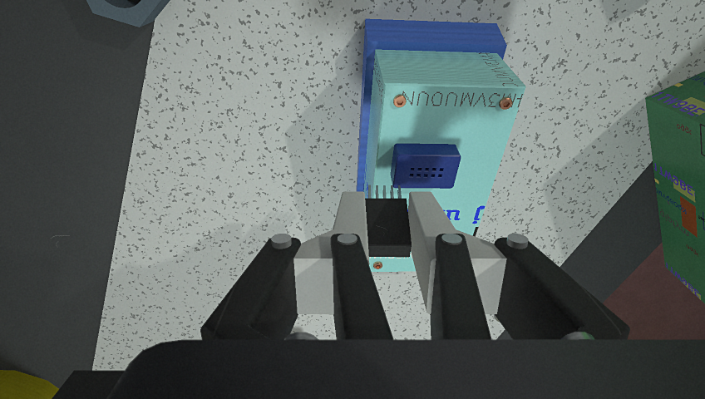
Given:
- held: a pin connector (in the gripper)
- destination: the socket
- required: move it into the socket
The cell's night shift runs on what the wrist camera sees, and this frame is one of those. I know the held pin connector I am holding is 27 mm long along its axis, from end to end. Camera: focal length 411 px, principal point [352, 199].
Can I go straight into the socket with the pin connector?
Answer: No. Swing the pin connector's rear end 5° right and 5° toward the camera, pivoting on its tip. Turn it 3° clockwise, as seen from its rear end. Move the pin connector 15.3 mm right. Then guide it straight in.
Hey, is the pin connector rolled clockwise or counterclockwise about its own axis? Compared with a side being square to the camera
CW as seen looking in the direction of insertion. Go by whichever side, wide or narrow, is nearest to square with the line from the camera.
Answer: clockwise
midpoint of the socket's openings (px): [426, 172]
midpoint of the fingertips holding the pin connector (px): [386, 214]
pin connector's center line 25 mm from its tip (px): [387, 246]
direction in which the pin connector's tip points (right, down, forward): [0.01, -0.73, 0.69]
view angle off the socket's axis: 38°
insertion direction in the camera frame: [-0.05, -0.64, 0.77]
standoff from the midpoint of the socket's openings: 2.5 mm
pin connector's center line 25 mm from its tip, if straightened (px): [393, 240]
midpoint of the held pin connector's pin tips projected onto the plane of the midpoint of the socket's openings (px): [383, 184]
